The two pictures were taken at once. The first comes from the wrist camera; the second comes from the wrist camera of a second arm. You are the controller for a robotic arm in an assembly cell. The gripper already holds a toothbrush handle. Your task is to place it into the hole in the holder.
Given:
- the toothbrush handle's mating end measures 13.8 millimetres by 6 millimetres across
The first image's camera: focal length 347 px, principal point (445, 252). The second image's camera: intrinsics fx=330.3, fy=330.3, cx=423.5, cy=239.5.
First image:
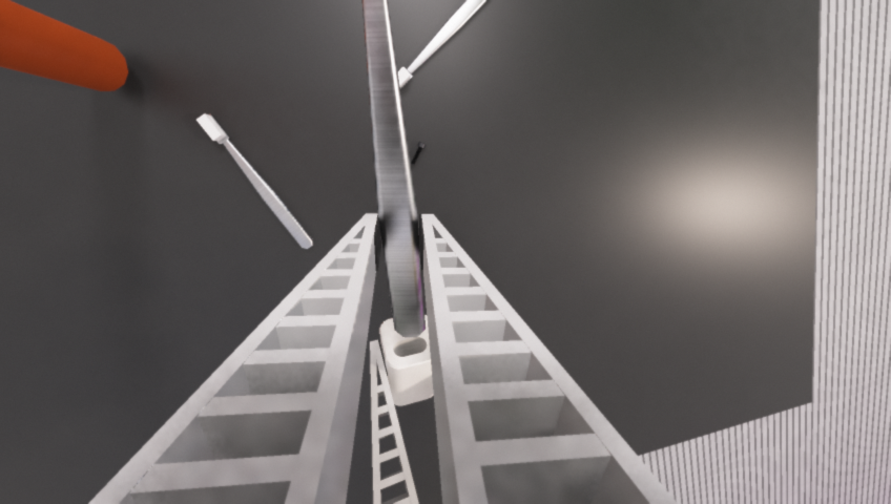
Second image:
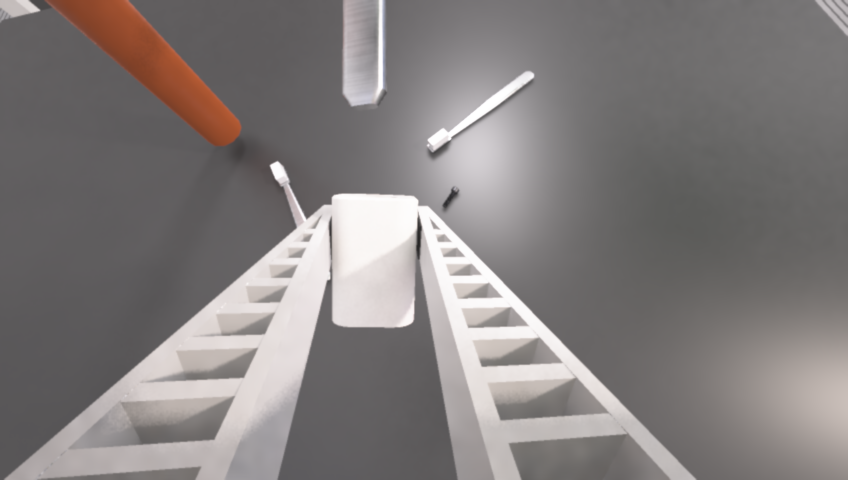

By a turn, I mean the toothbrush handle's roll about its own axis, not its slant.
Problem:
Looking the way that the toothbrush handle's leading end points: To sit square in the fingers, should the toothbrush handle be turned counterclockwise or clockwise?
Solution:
Counterclockwise
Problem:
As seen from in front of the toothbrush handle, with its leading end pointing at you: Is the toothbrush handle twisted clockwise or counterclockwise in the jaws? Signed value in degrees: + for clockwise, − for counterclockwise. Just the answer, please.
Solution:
-8
